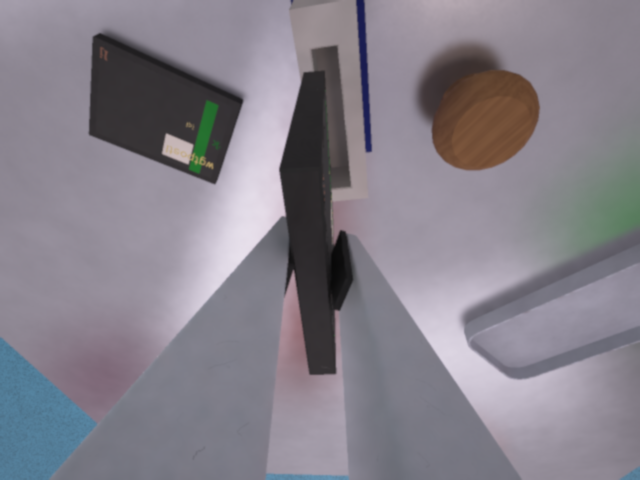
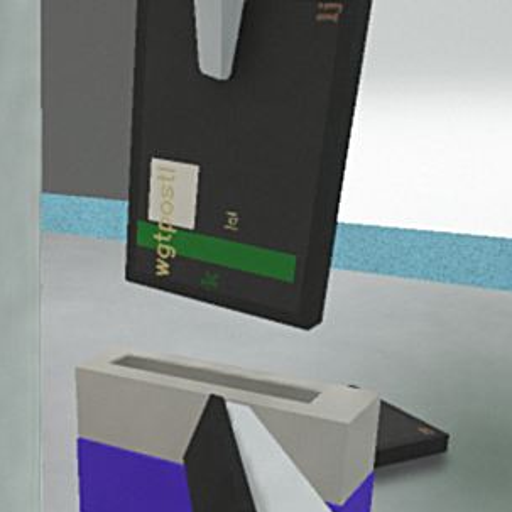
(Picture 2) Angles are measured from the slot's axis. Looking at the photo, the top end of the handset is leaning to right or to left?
right

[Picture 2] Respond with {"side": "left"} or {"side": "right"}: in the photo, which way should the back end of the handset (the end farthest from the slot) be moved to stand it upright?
{"side": "left"}

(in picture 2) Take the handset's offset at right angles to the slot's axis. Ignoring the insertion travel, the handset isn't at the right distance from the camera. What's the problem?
It's too far from the camera.

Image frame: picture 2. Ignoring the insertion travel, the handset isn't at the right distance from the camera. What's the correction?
Bring it closer to the camera.

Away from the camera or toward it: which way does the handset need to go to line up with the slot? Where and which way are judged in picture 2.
toward

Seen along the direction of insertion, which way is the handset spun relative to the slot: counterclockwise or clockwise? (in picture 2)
It's spun clockwise.

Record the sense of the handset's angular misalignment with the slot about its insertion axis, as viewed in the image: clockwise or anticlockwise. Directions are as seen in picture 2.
clockwise

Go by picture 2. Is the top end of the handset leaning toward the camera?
Yes

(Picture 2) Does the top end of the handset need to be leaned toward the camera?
No

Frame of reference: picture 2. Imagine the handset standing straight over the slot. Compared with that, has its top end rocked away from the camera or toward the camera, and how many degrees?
Toward the camera, 4 degrees.

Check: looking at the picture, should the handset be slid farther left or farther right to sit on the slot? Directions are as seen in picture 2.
Farther left

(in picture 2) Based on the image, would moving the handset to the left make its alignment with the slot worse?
No

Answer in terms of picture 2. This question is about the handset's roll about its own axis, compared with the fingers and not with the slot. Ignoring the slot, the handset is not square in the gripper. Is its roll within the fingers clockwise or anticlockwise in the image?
Anticlockwise

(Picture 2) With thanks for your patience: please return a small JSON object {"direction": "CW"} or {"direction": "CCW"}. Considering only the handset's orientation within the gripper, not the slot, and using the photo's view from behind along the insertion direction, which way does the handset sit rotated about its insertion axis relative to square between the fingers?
{"direction": "CCW"}

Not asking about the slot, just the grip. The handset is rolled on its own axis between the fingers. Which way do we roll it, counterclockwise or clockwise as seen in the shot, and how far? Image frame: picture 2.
Clockwise, 21°
